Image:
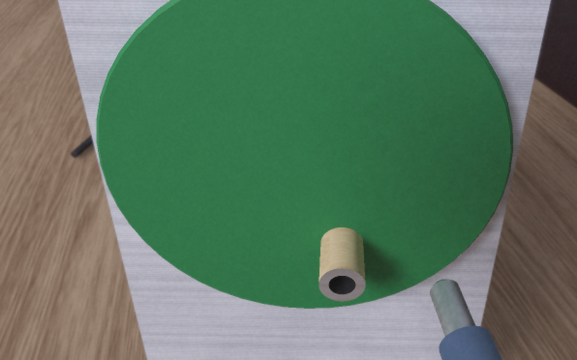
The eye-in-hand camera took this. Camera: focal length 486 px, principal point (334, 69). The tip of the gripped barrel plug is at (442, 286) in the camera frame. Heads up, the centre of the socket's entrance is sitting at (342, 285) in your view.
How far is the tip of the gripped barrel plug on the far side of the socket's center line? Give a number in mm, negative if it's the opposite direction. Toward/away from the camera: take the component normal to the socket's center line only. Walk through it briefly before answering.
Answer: Tip at (442, 286), socket at (342, 285)
Gap along the axis ≈ 11.8 mm
Pushed straight in, it lands at (432, 238)
Its miss has a component of 39.6 px towards the camera
Scale that way ≈ 3.41 px/mm
Offset = 39.6 / 3.41 = 11.6 mm
=> -11.6
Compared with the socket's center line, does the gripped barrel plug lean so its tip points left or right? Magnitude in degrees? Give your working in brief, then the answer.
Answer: Tip at (442, 286)
10 mm back along its center line: (462, 337)
If it were straight, that would be at (454, 336)
The difference has a component of 8.9 px right
At about 6.1 px/mm, that's 8.9 / 6.1 = 1.5 mm
Its tail end leans asin(1.5 / 10) = 9° that way, so its tip points left
=> 9° left
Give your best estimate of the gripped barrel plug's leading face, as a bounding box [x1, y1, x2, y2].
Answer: [432, 278, 452, 293]
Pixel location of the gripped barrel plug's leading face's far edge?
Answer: (442, 292)
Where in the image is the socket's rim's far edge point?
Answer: (343, 294)
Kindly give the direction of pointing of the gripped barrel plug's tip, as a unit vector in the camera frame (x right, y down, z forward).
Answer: [-0.14, -0.47, 0.87]
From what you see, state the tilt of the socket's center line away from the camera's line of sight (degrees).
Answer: 50
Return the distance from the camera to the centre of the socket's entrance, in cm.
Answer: 11.6 cm
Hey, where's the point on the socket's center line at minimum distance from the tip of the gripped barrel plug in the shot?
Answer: (342, 334)
